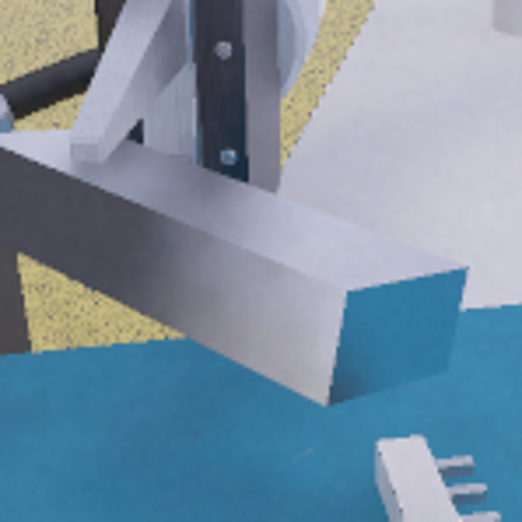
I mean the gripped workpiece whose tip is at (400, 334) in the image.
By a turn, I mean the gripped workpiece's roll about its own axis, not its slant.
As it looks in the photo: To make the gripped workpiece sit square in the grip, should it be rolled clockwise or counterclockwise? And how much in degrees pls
Counterclockwise, 14°
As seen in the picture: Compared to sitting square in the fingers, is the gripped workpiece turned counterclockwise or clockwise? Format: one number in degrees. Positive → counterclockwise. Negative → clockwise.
-14
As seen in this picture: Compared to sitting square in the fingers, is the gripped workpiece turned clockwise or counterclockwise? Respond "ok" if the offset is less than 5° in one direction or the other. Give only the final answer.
Clockwise
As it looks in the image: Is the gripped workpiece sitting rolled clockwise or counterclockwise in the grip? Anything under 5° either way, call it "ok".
Clockwise
